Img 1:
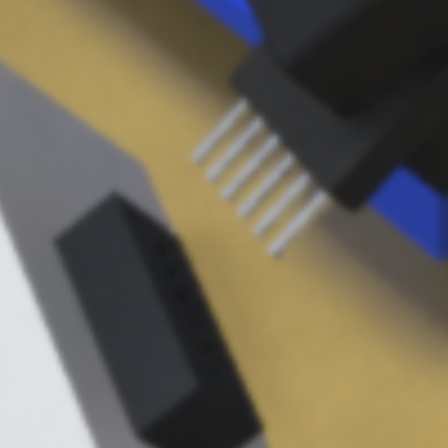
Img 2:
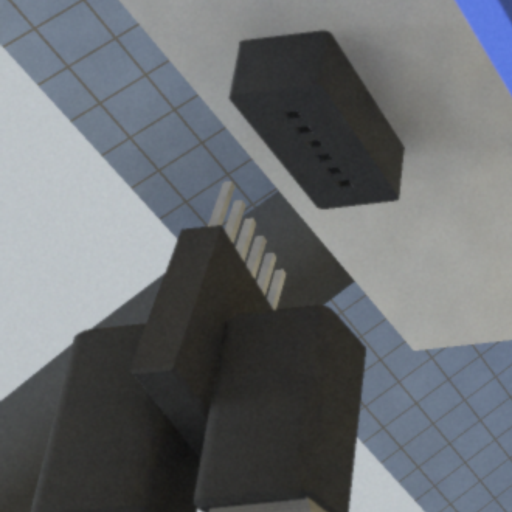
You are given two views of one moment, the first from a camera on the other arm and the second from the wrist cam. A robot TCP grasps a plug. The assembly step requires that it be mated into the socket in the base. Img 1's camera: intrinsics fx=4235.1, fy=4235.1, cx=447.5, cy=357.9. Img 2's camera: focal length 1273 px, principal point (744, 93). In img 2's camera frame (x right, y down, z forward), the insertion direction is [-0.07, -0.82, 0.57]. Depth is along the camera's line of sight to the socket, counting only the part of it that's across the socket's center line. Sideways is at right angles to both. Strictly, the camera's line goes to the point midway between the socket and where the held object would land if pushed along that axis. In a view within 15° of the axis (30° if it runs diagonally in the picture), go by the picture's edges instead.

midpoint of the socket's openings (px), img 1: (188, 309)
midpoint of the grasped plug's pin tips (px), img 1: (233, 208)
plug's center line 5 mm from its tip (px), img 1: (278, 158)
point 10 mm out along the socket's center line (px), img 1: (289, 229)
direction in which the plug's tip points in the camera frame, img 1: [-0.68, 0.73, 0.12]
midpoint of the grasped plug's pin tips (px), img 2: (255, 229)
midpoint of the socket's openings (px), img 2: (319, 151)
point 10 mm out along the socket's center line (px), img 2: (306, 243)
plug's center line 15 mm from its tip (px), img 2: (212, 367)
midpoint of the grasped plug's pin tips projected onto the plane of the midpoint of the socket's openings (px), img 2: (269, 153)
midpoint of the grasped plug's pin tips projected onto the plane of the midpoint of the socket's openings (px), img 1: (148, 276)
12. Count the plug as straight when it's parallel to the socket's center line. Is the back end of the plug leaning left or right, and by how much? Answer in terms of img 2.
Left, 6°
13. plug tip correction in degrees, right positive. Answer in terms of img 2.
-6
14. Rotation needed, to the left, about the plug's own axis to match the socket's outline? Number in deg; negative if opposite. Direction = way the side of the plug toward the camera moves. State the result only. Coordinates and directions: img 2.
+1
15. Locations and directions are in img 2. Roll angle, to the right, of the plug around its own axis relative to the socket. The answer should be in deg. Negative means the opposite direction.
+1
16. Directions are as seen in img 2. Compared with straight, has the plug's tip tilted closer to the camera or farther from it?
Farther from the camera.
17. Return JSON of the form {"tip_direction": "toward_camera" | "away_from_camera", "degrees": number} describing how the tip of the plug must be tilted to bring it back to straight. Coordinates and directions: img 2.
{"tip_direction": "toward_camera", "degrees": 10}
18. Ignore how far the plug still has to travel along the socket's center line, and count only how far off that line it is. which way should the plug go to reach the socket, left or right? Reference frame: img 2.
right
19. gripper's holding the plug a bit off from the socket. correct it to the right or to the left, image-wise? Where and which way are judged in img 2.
to the right
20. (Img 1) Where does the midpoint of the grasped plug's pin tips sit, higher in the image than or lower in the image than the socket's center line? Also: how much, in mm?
4 mm higher
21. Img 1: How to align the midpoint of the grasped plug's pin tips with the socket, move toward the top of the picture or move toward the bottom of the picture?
down
